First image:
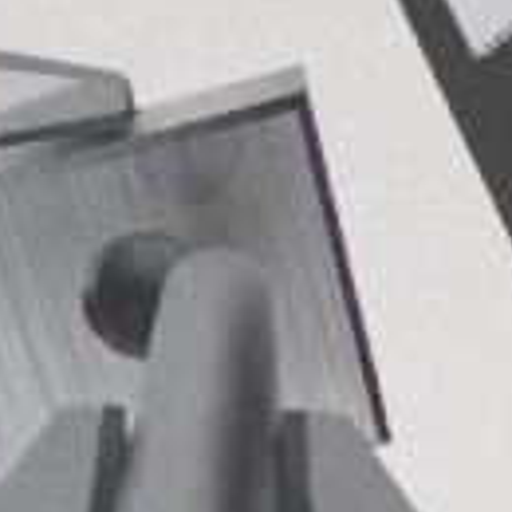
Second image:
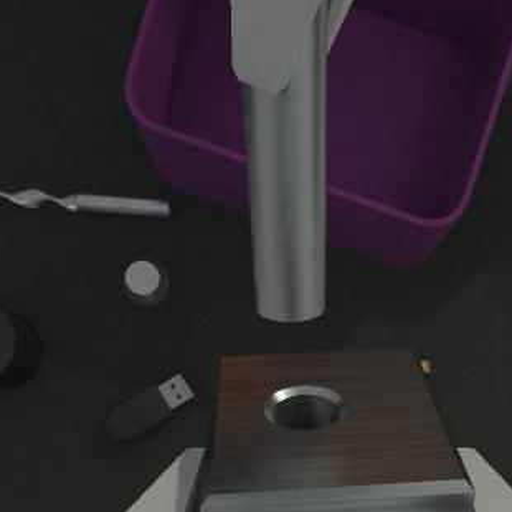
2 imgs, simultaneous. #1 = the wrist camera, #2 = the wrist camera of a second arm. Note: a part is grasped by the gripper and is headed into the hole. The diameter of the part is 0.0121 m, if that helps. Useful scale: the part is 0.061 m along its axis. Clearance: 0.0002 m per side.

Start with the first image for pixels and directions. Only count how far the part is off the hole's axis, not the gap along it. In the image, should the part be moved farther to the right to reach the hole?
No
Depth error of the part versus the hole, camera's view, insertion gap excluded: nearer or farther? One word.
nearer
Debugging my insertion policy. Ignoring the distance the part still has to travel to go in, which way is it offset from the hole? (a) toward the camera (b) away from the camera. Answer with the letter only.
a
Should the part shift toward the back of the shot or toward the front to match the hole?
Toward the back
